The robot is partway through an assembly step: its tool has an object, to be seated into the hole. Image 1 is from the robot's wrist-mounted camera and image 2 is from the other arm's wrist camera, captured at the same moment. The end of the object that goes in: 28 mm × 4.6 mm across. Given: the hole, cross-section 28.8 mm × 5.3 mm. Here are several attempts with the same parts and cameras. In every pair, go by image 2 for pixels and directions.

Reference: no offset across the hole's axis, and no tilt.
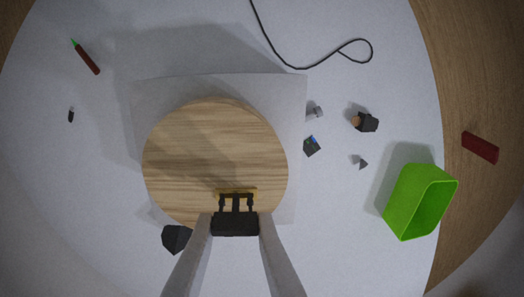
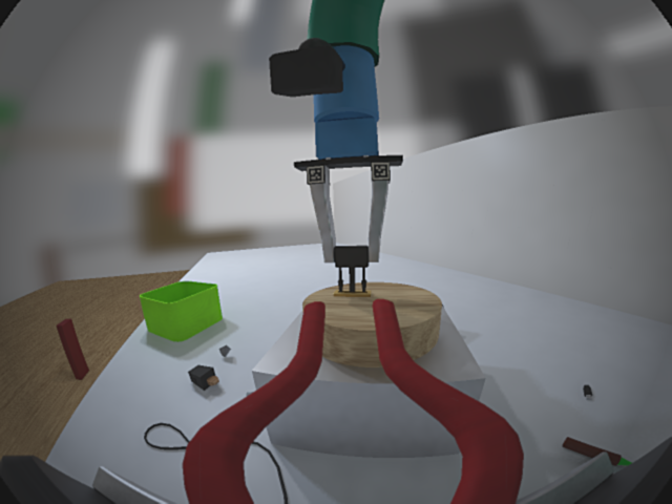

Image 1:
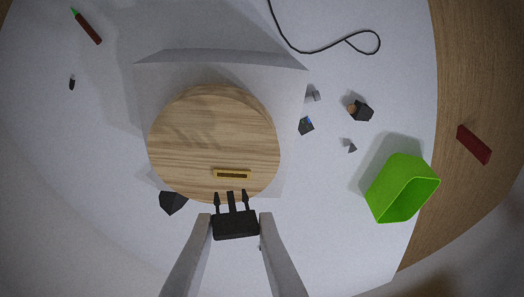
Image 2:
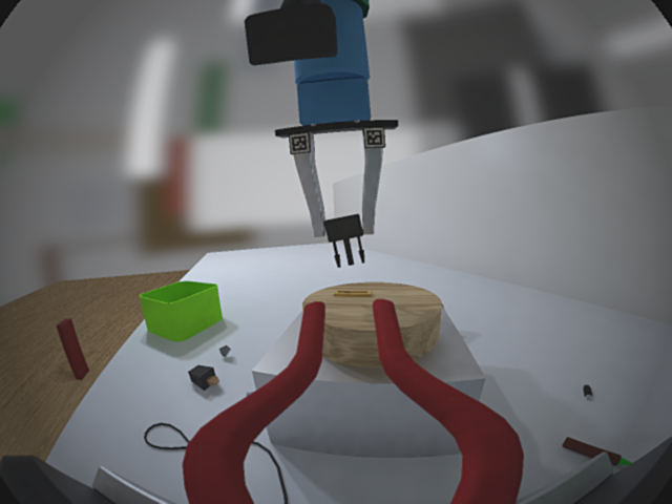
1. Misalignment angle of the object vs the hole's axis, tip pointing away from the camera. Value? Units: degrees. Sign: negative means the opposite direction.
+4
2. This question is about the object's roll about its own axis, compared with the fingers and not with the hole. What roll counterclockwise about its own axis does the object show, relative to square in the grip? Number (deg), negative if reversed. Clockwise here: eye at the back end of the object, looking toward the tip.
0
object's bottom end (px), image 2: [351, 264]
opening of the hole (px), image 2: [352, 291]
